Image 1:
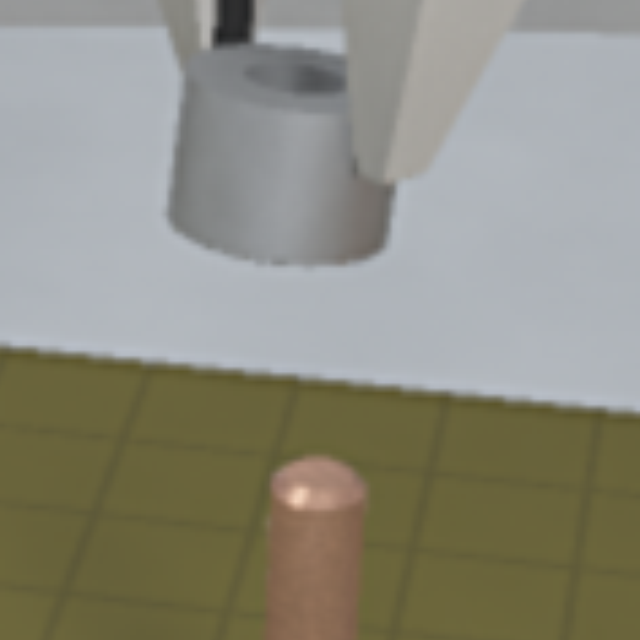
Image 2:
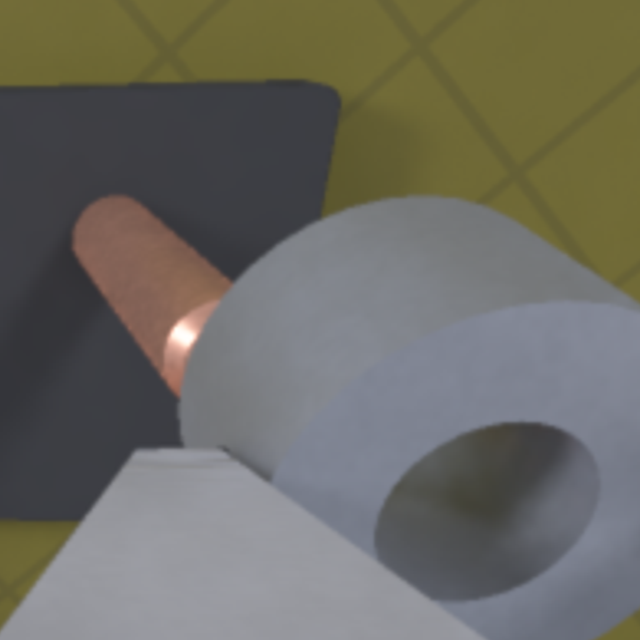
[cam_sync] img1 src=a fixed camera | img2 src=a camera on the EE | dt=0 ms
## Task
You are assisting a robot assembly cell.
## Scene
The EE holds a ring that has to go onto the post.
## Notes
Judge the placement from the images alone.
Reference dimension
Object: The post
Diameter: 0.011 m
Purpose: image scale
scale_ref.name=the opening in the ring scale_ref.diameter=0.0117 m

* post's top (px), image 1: [319, 474]
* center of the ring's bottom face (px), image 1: [276, 228]
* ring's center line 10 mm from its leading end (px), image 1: [288, 143]
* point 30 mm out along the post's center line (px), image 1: [332, 243]
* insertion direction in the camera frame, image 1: [0.01, 0.88, 0.47]
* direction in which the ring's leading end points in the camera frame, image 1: [-0.09, 0.92, 0.38]
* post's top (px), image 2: [225, 360]
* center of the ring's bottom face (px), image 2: [366, 380]
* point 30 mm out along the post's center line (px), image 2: [331, 476]
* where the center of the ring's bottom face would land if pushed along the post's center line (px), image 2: [230, 268]
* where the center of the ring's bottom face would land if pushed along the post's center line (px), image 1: [263, 496]
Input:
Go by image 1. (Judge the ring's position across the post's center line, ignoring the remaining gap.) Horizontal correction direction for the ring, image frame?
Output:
right
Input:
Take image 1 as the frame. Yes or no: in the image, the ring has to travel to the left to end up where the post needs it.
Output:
No
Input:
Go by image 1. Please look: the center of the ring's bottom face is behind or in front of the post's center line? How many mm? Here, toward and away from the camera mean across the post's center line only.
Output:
in front, 6.0 mm
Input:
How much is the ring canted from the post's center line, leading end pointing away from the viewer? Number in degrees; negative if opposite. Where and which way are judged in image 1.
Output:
-6
